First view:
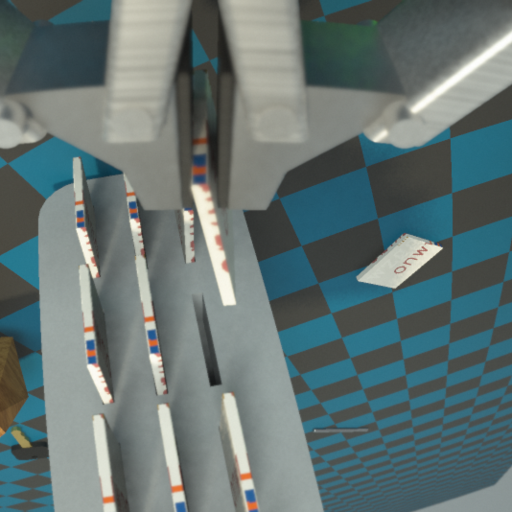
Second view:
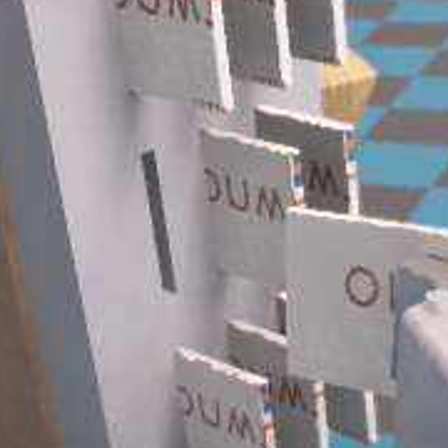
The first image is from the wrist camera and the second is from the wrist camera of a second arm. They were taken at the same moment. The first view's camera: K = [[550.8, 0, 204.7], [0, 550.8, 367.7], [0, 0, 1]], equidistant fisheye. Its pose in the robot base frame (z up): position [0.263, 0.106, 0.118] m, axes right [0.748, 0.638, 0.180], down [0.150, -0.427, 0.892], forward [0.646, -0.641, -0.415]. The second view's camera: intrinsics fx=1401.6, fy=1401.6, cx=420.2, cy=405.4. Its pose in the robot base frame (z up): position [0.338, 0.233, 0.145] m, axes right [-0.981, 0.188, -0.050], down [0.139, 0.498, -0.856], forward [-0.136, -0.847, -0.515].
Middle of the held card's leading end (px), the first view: [228, 248]
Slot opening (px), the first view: [206, 337]
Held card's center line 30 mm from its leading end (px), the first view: [202, 131]
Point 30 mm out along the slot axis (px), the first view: [206, 260]
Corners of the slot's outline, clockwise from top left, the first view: [191, 294], [202, 292], [222, 384], [210, 386]
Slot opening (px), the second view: [159, 226]
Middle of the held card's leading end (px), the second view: [289, 292]
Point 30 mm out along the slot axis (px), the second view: [300, 272]
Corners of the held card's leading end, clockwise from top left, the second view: [283, 210], [291, 207], [294, 370], [286, 374]
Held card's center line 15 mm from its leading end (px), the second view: [379, 308]
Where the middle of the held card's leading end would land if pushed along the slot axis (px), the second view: [139, 242]
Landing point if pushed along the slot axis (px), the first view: [223, 330]

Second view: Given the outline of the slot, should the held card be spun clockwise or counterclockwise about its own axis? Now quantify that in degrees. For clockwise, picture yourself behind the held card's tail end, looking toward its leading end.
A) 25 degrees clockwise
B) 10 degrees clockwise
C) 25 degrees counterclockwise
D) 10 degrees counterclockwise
D

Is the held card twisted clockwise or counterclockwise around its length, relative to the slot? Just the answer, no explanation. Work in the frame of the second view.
Clockwise

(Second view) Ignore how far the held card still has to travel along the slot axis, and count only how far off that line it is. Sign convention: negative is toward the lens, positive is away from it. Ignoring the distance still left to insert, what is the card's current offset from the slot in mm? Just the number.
-3.0

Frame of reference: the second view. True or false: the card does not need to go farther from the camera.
False

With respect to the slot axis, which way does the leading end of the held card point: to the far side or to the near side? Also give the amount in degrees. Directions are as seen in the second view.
Near side, 7 degrees

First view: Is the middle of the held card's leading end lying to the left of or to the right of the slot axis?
Right
